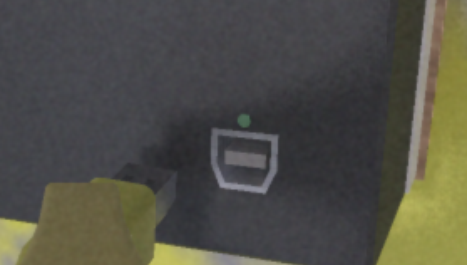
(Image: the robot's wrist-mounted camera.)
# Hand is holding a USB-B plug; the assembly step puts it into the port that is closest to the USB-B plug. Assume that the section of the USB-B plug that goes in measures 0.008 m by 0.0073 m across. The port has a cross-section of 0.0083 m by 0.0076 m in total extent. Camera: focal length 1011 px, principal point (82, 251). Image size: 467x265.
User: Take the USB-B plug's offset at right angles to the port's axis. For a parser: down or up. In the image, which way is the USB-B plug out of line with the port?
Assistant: down

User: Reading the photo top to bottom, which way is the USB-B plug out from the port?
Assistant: Toward the bottom

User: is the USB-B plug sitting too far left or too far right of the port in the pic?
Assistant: too far left

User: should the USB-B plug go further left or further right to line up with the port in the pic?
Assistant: further right

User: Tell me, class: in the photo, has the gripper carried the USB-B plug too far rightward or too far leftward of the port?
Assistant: It has carried it too far leftward.
